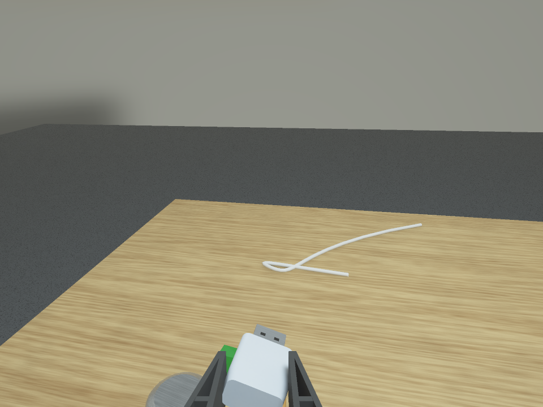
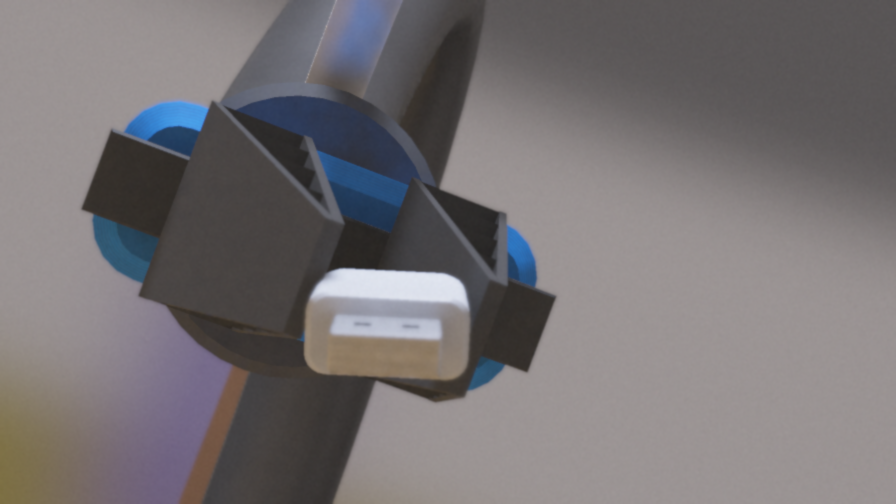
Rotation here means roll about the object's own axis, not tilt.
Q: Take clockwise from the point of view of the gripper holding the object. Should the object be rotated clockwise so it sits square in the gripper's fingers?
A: no
